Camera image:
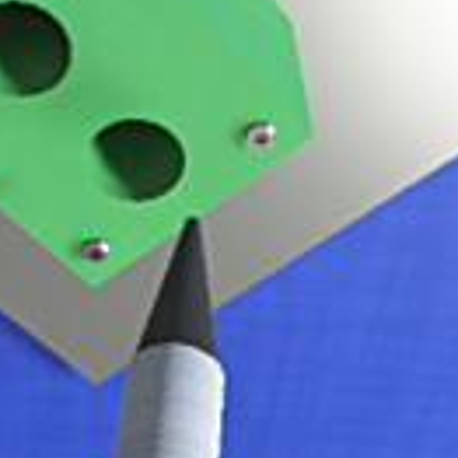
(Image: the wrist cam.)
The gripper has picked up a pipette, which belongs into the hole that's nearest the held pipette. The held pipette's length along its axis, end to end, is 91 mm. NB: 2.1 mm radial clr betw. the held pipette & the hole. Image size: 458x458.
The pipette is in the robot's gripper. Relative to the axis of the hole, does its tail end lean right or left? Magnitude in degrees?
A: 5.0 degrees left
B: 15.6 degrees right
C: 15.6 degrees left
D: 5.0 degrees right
A
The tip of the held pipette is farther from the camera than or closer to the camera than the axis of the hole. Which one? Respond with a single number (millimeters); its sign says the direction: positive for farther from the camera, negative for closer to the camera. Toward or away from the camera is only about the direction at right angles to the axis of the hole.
-0.7
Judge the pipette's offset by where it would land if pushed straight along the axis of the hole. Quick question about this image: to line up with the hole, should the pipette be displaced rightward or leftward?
It should be displaced leftward.
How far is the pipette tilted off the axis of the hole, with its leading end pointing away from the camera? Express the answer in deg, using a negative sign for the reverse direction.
-5.3
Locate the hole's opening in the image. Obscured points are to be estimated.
(135, 161)
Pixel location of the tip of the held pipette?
(192, 222)
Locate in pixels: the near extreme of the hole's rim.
(135, 118)
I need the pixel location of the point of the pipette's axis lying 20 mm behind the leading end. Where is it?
(179, 334)
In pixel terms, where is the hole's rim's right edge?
(185, 162)
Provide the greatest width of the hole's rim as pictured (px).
100
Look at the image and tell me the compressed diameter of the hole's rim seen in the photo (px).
83
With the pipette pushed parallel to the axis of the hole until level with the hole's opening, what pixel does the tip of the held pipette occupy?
(191, 158)
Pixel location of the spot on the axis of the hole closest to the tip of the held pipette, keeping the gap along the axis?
(132, 225)
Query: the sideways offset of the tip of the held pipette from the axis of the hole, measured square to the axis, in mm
8.1
